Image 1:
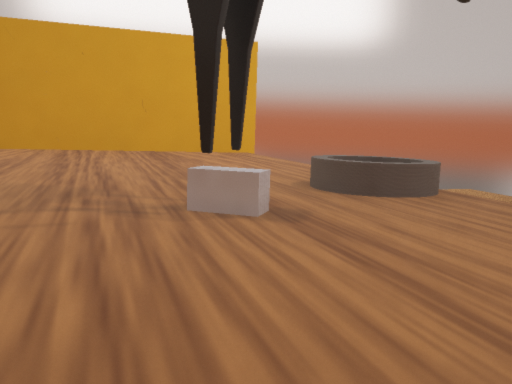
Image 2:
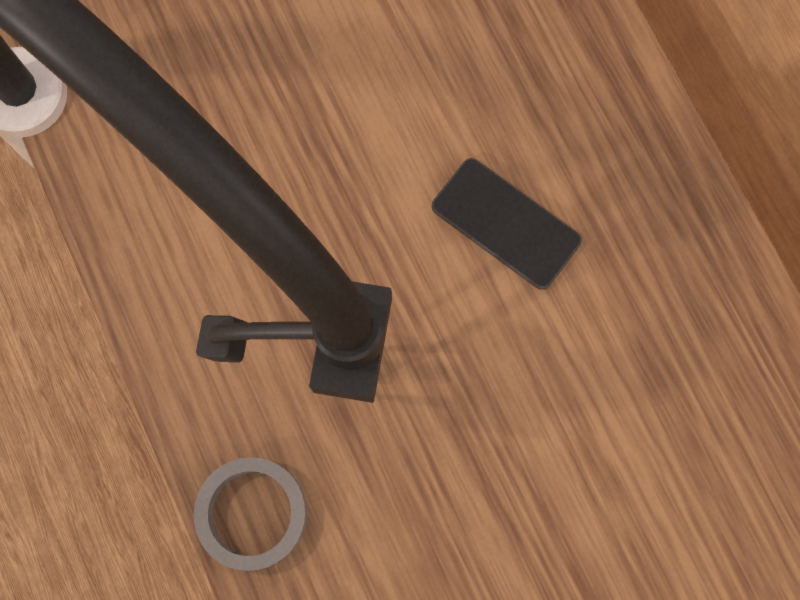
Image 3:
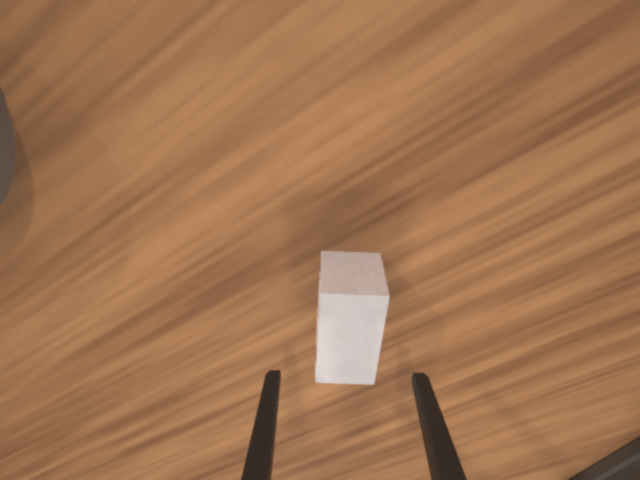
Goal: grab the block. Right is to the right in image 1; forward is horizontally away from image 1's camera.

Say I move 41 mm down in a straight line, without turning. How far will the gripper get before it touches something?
About 34 mm
